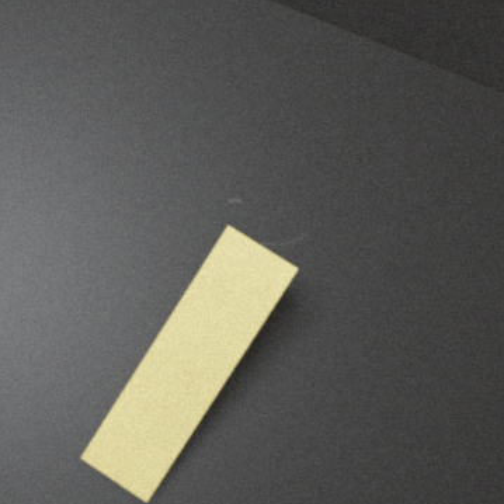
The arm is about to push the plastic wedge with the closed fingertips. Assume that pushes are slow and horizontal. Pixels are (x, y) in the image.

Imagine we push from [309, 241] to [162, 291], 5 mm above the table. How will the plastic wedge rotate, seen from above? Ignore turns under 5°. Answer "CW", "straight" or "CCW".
CCW
